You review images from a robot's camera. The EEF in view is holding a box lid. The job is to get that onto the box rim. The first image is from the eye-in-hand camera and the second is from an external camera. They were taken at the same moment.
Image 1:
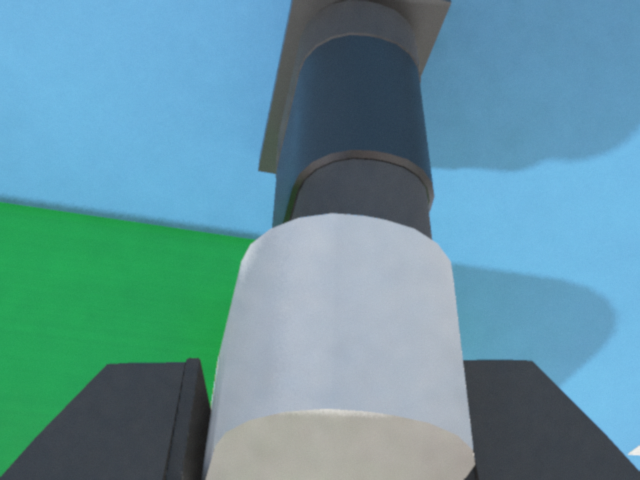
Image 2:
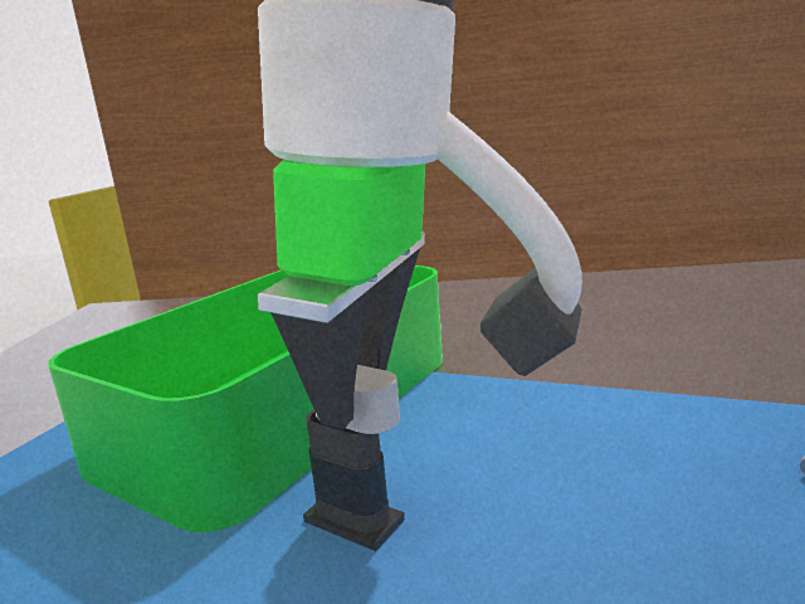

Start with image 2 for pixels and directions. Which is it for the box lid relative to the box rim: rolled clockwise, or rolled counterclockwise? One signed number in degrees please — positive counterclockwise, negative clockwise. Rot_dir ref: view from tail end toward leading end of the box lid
-1.0
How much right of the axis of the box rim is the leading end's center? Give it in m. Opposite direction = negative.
0.0068
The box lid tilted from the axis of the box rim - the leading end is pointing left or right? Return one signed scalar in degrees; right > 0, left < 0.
-0.6
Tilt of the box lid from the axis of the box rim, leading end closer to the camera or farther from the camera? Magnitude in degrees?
Closer, 0.7 deg
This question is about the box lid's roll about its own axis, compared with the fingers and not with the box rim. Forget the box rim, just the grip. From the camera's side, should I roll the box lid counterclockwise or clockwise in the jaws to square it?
counterclockwise
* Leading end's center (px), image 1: [323, 328]
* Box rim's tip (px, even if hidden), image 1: [344, 351]
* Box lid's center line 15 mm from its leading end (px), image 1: [318, 464]
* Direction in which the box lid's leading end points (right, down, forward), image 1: [0.03, -0.77, 0.64]
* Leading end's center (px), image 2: [357, 416]
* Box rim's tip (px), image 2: [341, 419]
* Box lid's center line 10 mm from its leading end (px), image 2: [354, 394]
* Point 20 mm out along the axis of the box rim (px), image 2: [335, 375]
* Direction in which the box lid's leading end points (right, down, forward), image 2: [0.07, 0.95, 0.29]
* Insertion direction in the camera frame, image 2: [0.08, 0.95, 0.31]
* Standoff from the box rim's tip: 0.0008 m
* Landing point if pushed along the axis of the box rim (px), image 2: [357, 418]
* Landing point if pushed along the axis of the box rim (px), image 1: [323, 322]
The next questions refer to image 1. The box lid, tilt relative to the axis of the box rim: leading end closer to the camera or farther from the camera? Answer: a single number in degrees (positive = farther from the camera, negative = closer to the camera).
0.2
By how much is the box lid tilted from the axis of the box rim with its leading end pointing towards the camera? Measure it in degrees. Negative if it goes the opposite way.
-0.2
